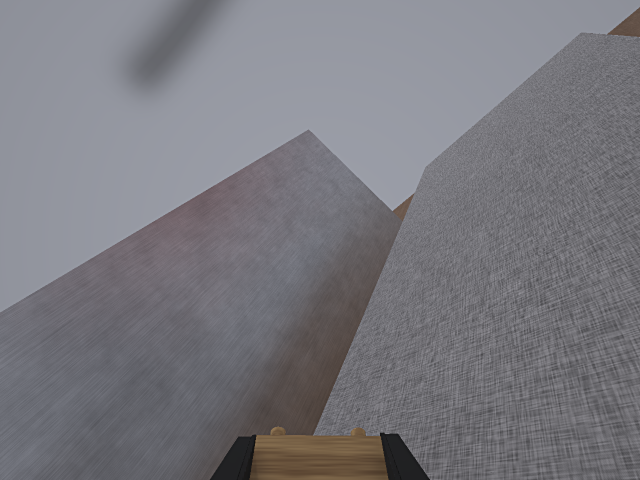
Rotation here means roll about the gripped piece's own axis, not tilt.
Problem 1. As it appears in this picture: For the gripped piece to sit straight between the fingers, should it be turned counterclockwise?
yes
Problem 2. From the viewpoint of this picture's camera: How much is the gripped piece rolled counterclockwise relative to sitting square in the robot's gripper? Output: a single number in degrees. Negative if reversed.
-3
